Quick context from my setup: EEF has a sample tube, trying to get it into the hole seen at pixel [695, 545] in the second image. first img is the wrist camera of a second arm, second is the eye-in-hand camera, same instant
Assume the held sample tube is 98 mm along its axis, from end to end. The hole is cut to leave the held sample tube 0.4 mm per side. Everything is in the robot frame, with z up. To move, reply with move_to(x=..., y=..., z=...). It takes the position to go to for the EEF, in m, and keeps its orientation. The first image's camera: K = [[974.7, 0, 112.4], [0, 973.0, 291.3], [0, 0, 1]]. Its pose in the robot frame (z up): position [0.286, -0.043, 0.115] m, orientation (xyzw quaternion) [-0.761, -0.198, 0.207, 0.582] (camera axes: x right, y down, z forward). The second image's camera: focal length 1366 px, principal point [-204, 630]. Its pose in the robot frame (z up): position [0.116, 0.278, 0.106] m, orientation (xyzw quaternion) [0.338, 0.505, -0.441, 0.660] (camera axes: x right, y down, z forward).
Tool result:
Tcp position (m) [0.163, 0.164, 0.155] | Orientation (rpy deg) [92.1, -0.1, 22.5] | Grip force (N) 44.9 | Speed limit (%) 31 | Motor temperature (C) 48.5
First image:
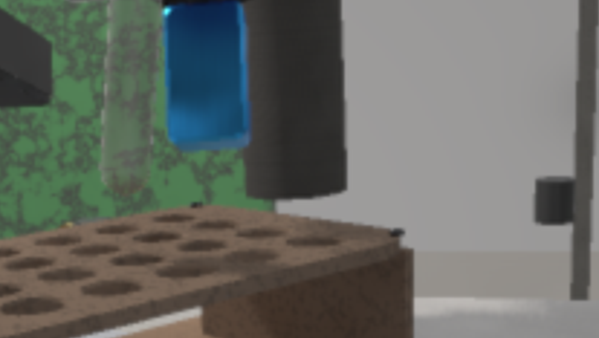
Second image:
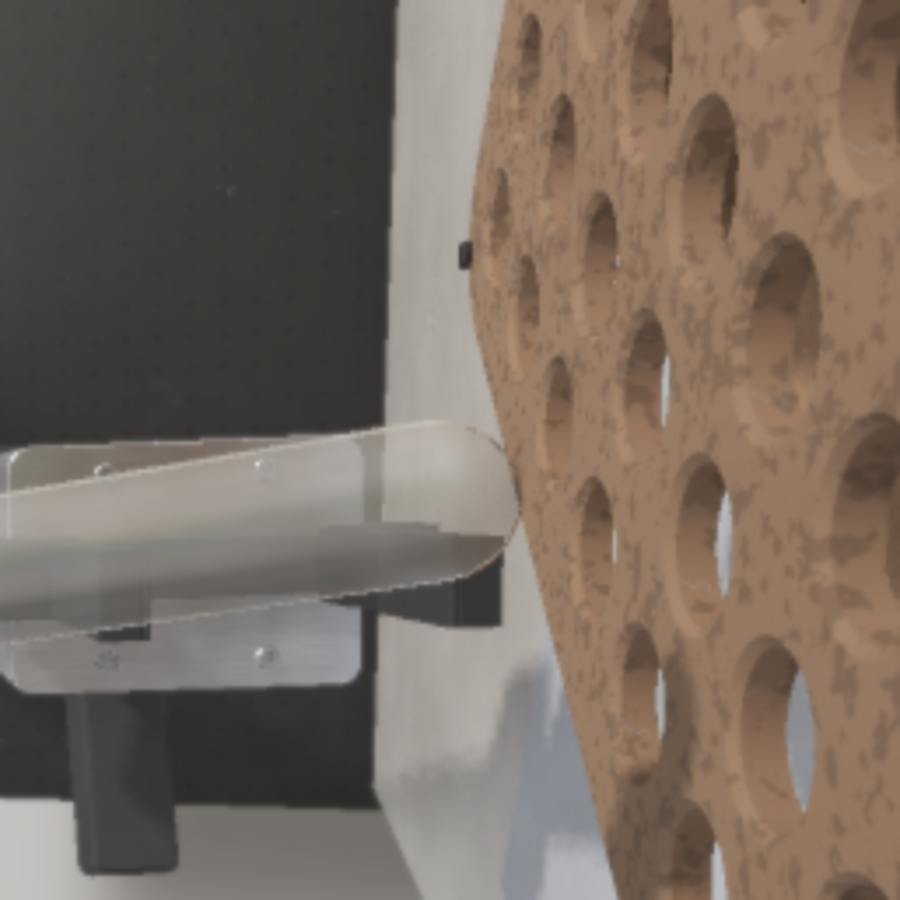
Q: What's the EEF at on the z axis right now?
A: 0.155 m
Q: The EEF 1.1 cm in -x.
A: move_to(x=0.152, y=0.164, z=0.155)
